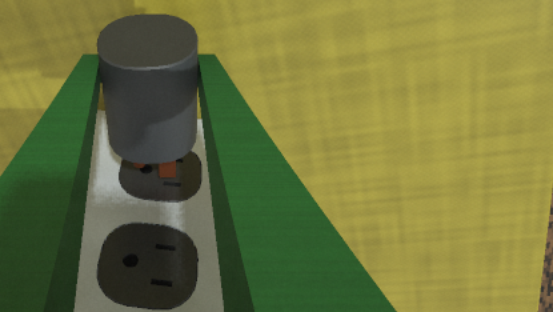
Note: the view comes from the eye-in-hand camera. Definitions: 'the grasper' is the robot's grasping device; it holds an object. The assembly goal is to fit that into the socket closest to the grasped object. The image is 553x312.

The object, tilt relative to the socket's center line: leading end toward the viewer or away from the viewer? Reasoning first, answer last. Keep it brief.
If it were straight, the object would be seen about 44° from end-on
It's seen about 40° from end-on
Its rear end leans 44 - 40 = 4° toward the viewer, so its leading end points away from the viewer
Answer: Away
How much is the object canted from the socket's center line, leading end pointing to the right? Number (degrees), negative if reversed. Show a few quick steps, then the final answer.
Leading end at (154, 163)
50 mm back along its center line: (148, 65)
If it were straight, that would be at (156, 60)
The difference has a component of 7.5 px to the left
At about 2.91 px/mm, that's 7.5 / 2.91 = 2.6 mm
Its rear end leans asin(2.6 / 50) = 3° that way, so its leading end points to the right
Answer: 3
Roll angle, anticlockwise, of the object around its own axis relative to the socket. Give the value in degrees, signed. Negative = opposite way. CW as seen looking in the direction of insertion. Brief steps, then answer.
Across its leading end, its midline runs from (133, 164) to (174, 163)
Matched to the socket, that would run from (134, 162) to (174, 165)
So it's rolled about 7° anticlockwise
Answer: 7
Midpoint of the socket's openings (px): (160, 170)
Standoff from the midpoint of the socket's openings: 3.3 mm
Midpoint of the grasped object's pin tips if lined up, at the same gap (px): (160, 164)
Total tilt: 5°
